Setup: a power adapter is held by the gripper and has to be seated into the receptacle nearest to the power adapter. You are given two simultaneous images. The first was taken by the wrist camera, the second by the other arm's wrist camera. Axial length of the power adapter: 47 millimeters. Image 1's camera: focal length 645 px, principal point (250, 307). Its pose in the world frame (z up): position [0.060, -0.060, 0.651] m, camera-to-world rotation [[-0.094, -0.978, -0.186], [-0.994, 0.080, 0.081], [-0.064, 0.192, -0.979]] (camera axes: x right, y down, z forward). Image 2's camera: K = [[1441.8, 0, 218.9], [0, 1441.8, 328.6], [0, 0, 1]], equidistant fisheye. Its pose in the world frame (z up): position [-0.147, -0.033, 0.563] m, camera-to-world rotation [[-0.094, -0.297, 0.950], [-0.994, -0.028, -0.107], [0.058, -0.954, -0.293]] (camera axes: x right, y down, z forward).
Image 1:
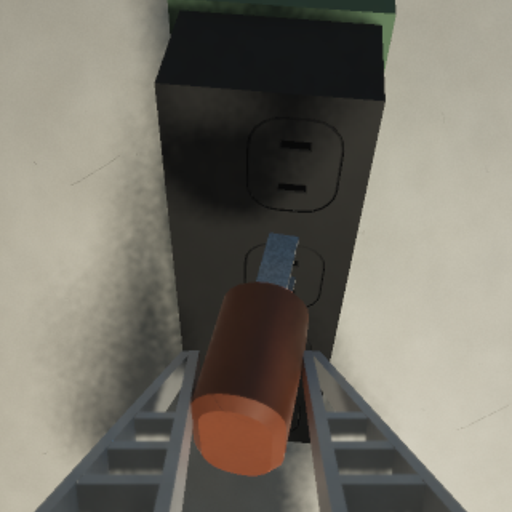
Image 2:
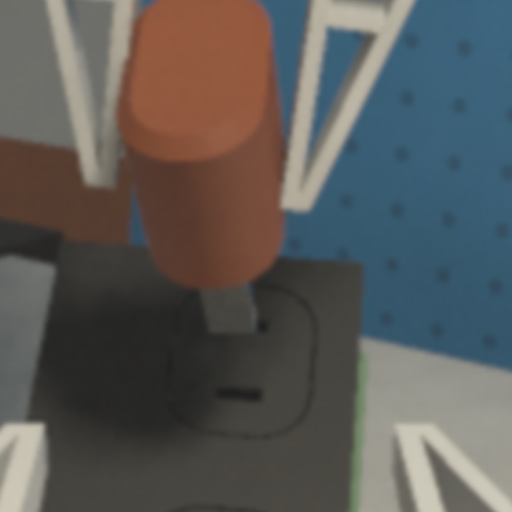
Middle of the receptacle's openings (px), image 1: (293, 168)
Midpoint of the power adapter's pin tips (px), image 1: (283, 256)
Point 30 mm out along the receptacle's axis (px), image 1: (284, 259)
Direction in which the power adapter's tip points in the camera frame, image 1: [0.21, -0.76, 0.61]
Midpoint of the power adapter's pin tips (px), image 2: (236, 290)
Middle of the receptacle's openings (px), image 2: (242, 357)
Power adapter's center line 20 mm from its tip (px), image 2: (219, 201)
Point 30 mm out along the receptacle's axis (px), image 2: (242, 243)
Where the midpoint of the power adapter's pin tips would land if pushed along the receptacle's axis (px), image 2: (236, 382)
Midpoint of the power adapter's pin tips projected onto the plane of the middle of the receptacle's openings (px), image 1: (290, 182)
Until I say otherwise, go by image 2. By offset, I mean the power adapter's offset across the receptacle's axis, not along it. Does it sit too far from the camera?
No.
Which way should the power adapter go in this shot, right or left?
It should go right.
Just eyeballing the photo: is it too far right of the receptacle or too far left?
It's too far left.
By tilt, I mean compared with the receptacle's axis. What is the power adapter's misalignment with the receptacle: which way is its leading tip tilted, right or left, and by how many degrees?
Right, 6 degrees
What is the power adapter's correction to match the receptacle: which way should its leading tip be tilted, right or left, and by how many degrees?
Left, 6 degrees
